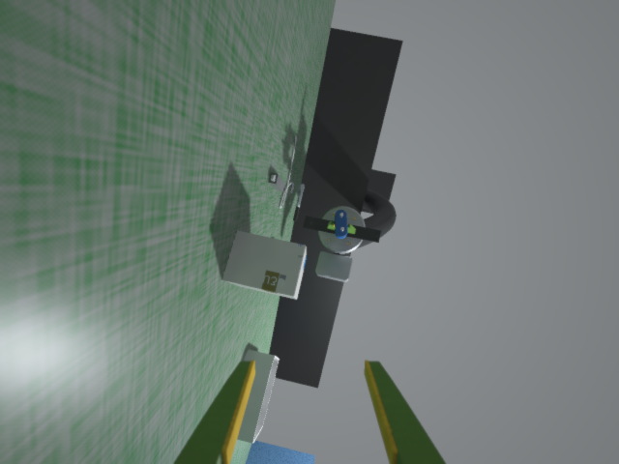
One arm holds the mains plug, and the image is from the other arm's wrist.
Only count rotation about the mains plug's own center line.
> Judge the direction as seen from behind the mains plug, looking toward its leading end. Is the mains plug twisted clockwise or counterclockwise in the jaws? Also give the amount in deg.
clockwise, 15°
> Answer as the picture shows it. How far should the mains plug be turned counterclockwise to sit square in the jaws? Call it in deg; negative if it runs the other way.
-15
